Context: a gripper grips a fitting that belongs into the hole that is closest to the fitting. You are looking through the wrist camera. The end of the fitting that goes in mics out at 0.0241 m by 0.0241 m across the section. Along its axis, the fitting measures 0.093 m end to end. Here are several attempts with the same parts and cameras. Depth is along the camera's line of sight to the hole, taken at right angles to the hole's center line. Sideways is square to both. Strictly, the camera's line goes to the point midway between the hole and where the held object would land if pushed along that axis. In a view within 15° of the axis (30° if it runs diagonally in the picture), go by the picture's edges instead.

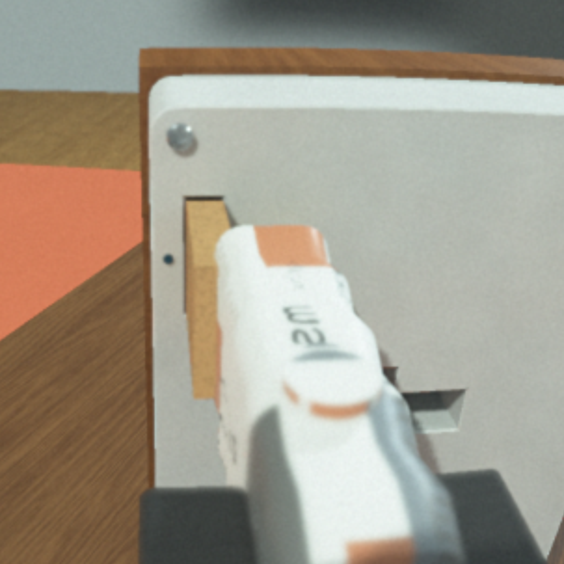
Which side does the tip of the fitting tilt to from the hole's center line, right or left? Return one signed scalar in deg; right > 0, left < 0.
0
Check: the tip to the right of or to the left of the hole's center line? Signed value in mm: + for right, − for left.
0
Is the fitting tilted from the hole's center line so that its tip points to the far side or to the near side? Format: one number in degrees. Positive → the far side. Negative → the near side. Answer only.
0
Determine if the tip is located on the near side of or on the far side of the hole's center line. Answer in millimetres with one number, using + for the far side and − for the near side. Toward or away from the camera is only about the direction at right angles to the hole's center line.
0
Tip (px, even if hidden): [248, 257]
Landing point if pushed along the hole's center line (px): [248, 257]

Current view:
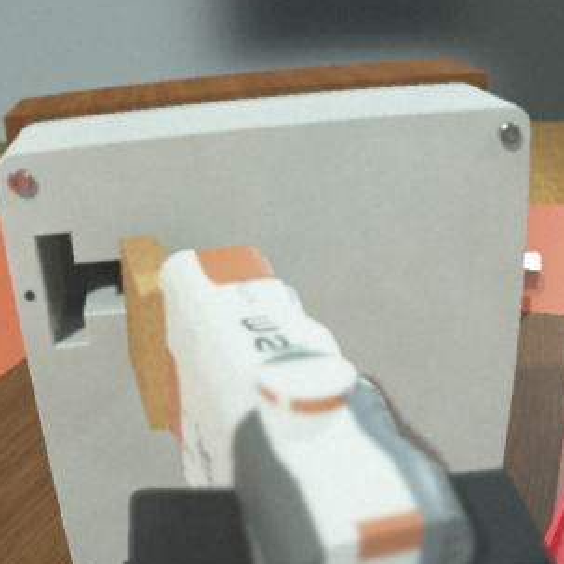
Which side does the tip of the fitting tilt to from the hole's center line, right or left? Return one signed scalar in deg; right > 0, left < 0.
-9
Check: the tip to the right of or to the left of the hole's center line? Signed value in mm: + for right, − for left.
16
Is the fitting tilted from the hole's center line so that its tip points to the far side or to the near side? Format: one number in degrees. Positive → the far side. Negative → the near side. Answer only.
2
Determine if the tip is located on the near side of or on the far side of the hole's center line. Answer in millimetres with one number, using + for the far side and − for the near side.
-3
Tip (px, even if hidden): [185, 288]
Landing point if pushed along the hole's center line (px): [184, 276]

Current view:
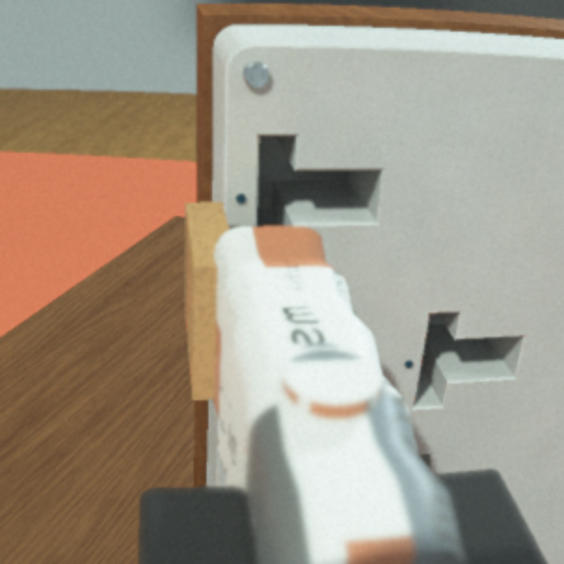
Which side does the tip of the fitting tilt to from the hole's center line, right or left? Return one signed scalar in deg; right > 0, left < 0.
0
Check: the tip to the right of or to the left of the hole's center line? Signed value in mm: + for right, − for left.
-17
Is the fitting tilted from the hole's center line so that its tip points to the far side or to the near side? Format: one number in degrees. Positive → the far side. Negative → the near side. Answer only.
0
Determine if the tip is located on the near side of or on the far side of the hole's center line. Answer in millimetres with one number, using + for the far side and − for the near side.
4
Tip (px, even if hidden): [248, 258]
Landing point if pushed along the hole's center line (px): [245, 249]

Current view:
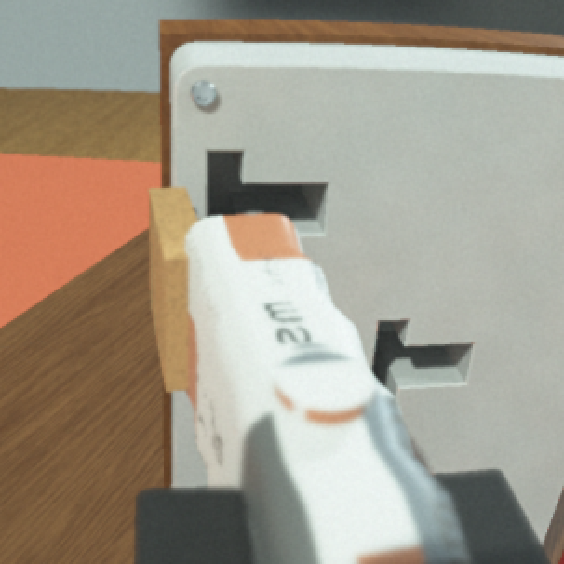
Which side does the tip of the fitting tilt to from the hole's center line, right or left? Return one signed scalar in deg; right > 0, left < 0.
-4
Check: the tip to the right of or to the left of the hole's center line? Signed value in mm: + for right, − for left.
-12
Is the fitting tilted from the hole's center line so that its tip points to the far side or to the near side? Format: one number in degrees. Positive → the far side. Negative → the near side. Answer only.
-4
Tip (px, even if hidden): [212, 242]
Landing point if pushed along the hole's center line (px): [208, 221]

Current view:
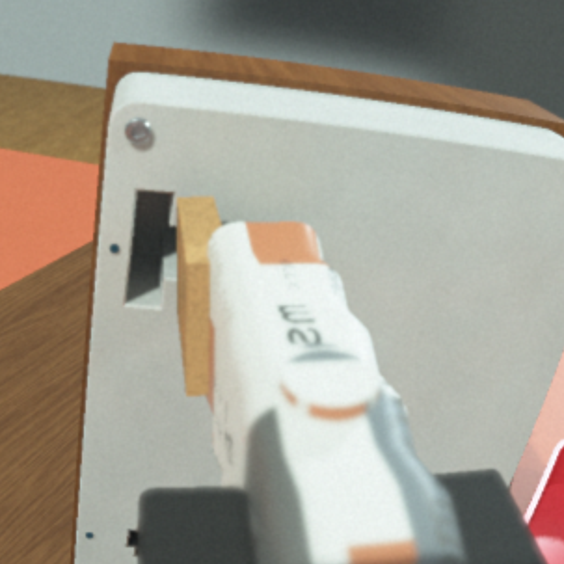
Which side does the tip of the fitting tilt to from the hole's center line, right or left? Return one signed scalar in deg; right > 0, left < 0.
-1
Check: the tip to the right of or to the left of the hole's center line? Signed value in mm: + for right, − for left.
9
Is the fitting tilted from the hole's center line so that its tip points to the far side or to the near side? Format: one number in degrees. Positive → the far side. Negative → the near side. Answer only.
-1
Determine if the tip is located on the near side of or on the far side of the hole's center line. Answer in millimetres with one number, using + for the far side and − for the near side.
-1
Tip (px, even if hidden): [239, 252]
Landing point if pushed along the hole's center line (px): [237, 244]

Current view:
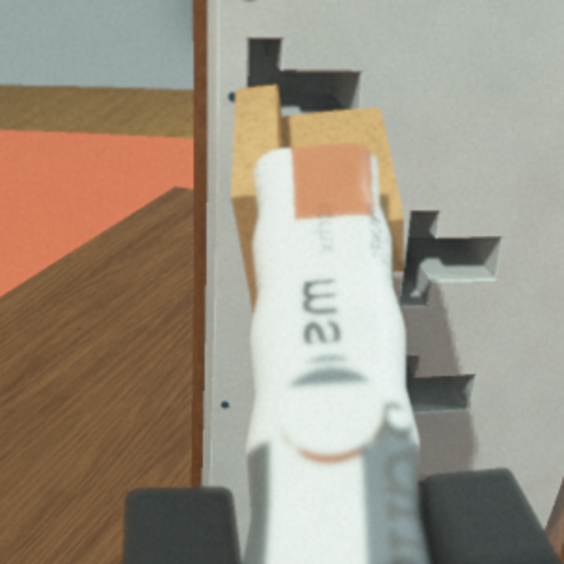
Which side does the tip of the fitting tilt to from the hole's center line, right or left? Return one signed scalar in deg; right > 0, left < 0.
6
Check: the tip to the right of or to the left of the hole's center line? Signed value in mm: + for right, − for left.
-4
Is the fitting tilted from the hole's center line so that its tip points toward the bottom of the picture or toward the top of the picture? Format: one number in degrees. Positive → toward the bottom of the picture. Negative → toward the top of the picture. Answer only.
-20
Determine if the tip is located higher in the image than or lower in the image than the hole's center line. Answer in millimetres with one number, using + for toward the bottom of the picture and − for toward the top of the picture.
1
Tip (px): [313, 136]
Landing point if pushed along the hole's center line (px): [285, 99]

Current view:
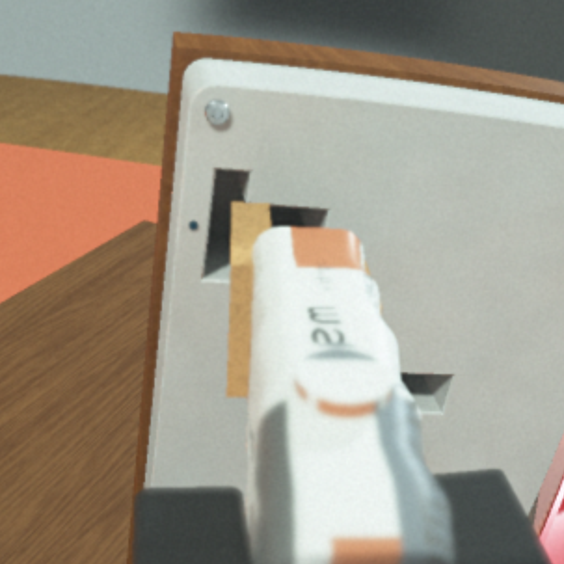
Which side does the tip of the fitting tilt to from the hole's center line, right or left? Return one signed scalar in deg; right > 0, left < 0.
5
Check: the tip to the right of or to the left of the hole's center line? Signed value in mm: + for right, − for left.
3
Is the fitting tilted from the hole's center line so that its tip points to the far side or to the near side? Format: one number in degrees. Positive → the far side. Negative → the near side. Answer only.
3
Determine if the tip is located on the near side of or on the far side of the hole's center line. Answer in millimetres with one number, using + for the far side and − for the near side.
2
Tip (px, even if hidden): [293, 260]
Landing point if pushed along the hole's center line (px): [282, 234]

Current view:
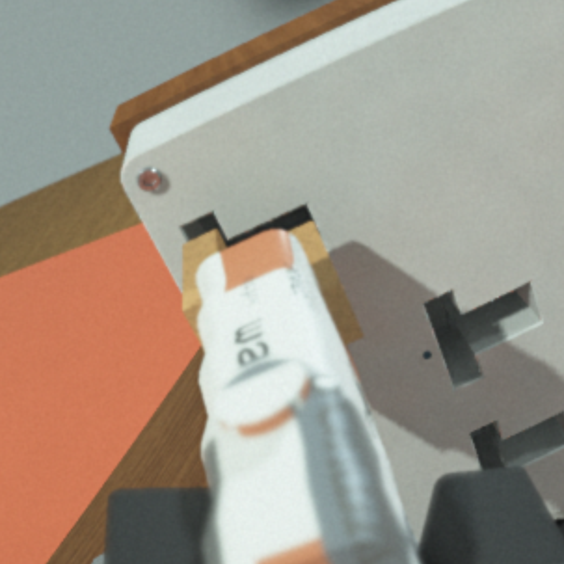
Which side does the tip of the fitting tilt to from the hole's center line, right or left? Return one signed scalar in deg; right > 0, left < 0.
0
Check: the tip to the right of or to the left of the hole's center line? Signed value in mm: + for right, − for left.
0
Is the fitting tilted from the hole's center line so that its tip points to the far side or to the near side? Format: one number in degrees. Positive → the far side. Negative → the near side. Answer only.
0
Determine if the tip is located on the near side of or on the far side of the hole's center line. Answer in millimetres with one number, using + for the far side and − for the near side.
0
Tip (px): [266, 268]
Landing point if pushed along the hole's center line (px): [262, 253]
